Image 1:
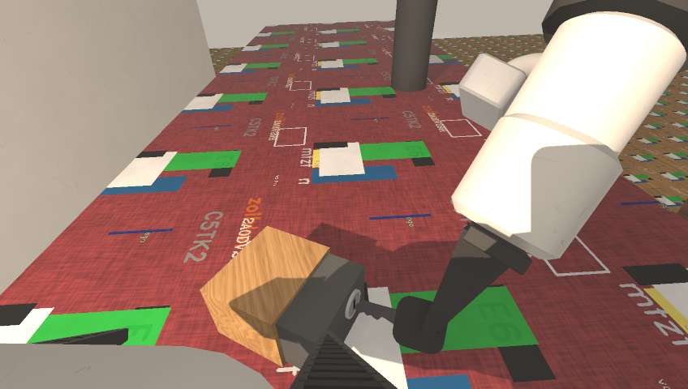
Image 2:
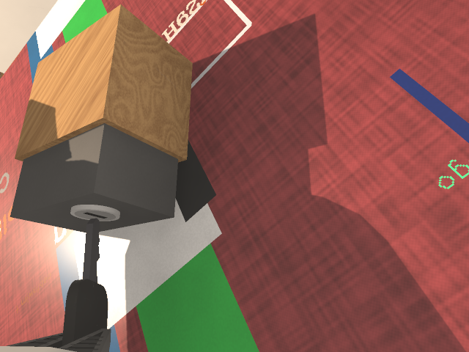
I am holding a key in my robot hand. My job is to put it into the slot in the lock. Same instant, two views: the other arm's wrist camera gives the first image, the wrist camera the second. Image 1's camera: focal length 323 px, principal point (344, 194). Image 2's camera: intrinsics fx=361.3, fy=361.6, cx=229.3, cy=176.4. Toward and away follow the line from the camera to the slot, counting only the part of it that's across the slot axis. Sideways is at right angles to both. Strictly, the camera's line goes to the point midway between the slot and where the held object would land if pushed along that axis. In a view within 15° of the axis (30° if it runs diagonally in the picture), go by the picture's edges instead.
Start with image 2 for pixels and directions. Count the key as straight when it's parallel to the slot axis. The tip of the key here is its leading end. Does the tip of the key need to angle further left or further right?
Further right

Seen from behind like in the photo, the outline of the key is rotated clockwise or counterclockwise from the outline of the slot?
clockwise

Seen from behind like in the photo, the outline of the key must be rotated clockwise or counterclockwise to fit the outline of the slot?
counterclockwise

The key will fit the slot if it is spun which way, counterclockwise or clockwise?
counterclockwise

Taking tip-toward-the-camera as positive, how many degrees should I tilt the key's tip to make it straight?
6 degrees

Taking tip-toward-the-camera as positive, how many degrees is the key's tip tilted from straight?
-6 degrees
